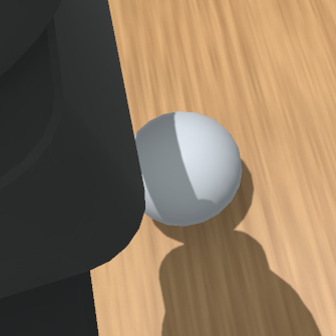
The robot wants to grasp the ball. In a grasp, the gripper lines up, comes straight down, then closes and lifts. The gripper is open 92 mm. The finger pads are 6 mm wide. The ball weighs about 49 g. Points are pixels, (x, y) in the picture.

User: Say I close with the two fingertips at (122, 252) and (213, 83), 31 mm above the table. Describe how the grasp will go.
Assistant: It's held firmly, and lifts cleanly.
